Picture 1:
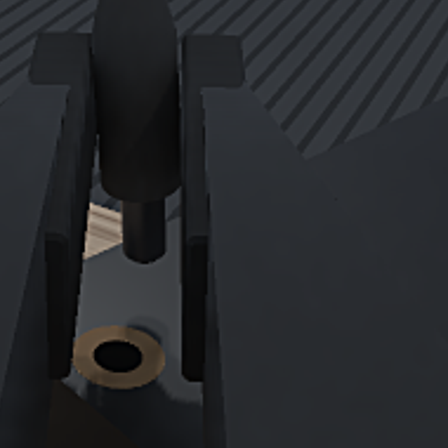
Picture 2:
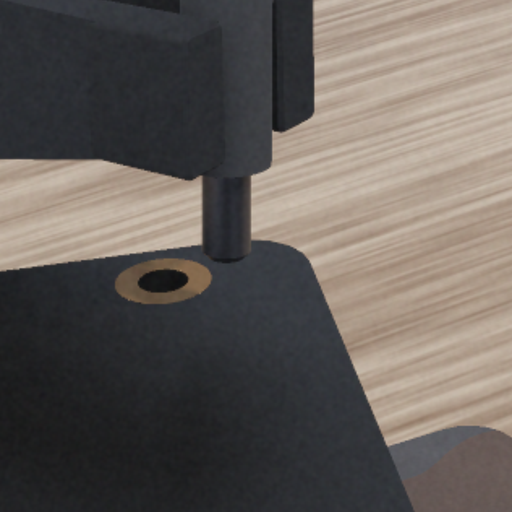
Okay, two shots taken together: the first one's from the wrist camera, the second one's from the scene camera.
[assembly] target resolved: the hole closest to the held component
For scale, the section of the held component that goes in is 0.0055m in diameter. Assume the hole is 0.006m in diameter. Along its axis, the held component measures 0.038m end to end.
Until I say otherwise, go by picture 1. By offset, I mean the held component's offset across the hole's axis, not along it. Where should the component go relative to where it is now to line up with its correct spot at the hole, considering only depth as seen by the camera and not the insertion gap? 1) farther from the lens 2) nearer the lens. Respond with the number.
2

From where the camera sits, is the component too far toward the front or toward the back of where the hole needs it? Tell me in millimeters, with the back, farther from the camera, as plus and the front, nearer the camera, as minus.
+11.5 mm

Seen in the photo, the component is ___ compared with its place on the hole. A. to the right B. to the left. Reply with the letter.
A

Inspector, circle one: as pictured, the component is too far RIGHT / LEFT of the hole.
Right

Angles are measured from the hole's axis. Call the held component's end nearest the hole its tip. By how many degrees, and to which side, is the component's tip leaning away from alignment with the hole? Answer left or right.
7.5 degrees, right

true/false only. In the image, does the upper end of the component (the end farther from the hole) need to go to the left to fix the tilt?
false
